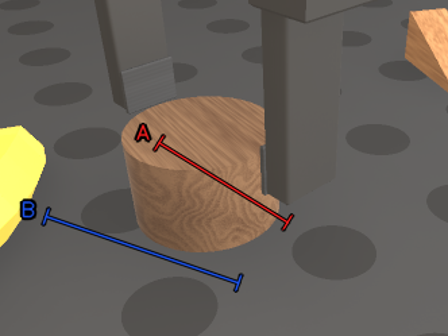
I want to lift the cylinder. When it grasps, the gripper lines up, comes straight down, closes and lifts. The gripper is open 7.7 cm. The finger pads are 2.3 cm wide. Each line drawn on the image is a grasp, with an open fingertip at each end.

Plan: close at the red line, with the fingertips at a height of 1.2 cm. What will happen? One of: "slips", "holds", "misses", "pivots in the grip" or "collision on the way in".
holds
